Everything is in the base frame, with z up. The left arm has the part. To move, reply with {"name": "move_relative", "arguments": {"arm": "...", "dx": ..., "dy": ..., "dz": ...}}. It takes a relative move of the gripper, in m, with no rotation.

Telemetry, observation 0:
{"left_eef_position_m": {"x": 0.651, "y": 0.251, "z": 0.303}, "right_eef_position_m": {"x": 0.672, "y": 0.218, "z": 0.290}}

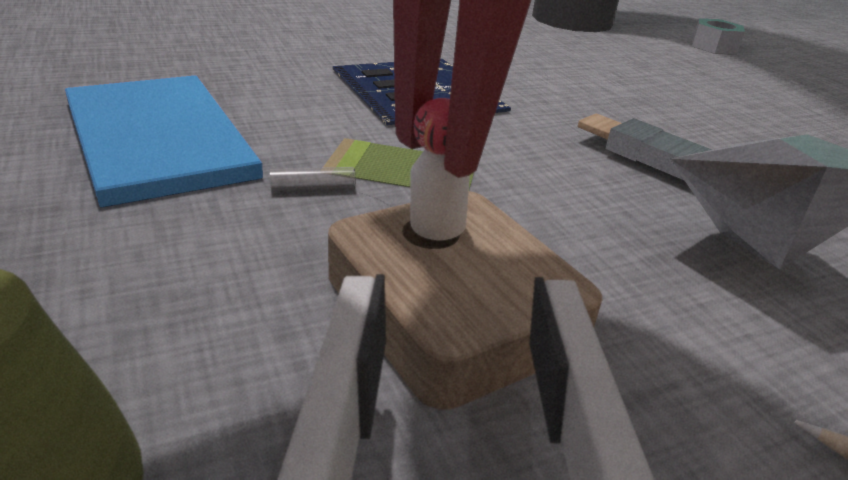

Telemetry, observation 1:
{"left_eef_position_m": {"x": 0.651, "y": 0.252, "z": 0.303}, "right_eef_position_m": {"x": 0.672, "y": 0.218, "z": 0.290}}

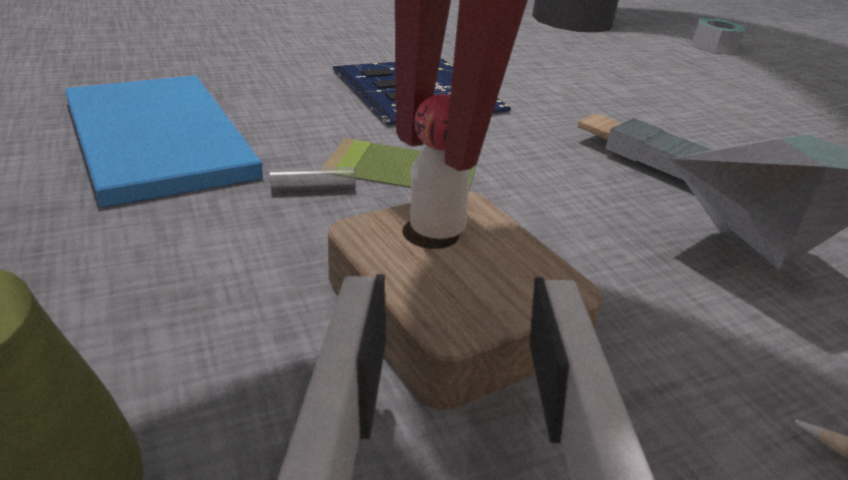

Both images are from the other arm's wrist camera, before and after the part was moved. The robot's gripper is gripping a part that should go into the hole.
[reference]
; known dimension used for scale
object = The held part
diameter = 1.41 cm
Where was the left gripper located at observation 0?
{"x": 0.651, "y": 0.251, "z": 0.303}
